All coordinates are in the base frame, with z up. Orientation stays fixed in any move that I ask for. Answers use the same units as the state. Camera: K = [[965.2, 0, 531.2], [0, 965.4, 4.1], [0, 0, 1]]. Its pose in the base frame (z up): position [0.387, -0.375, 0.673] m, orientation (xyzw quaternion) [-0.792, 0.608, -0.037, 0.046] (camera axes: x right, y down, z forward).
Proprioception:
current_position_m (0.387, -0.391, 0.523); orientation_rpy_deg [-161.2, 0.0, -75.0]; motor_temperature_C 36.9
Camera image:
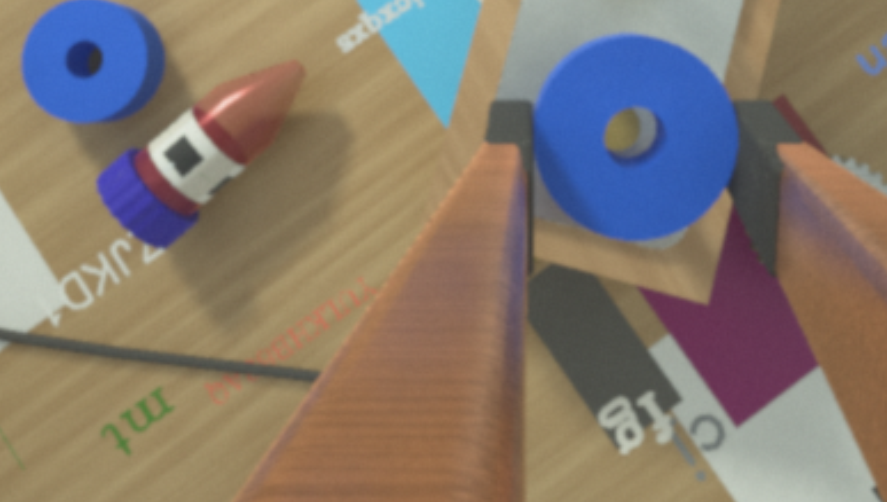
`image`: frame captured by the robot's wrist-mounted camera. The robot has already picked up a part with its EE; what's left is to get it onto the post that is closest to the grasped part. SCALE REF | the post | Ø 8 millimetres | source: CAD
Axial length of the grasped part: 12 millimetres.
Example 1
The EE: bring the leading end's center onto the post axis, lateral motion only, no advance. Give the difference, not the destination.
(0.000, 0.001, 0.000)
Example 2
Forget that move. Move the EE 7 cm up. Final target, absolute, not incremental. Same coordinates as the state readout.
(0.387, -0.391, 0.593)
